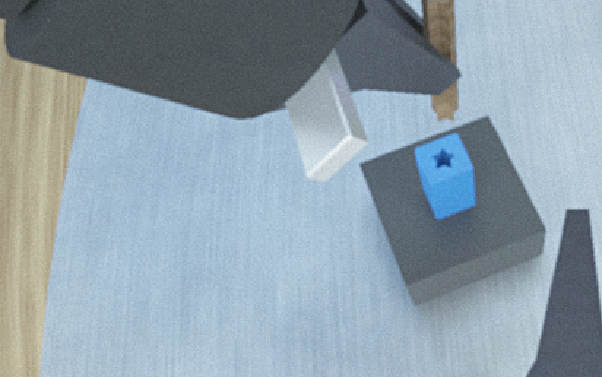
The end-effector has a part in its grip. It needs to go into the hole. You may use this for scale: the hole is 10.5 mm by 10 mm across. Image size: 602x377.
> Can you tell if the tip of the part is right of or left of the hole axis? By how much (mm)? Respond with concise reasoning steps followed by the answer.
Tip at [445, 112], hole at [443, 158]
Gap along the axis ≈ 32.0 mm
Pushed straight in, it lands at [451, 156]
Its miss has a component of 8.4 px right
Scale that way ≈ 2.46 px/mm
Offset = 8.4 / 2.46 = 3.4 mm
Answer: 3.4 mm right
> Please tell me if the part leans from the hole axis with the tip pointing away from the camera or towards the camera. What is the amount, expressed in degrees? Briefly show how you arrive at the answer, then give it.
Tip at [445, 112]
50 mm back along its center line: [439, 18]
If it were straight, that would be at [433, 20]
The difference has a component of 1.3 px away from the camera
At about 2.42 px/mm, that's 1.3 / 2.42 = 0.5 mm
Its tail end leans asin(0.5 / 50) = 1° that way, so its tip points towards the camera
Answer: 1 degree towards
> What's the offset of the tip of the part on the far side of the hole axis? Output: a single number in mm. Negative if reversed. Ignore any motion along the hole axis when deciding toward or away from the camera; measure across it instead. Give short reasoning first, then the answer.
Tip at [445, 112], hole at [443, 158]
Gap along the axis ≈ 32.0 mm
Pushed straight in, it lands at [451, 156]
Its miss has a component of 1.4 px away from the camera
Scale that way ≈ 2.13 px/mm
Offset = 1.4 / 2.13 = 0.7 mm
Answer: 0.7
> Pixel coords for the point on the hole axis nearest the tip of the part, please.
[436, 115]
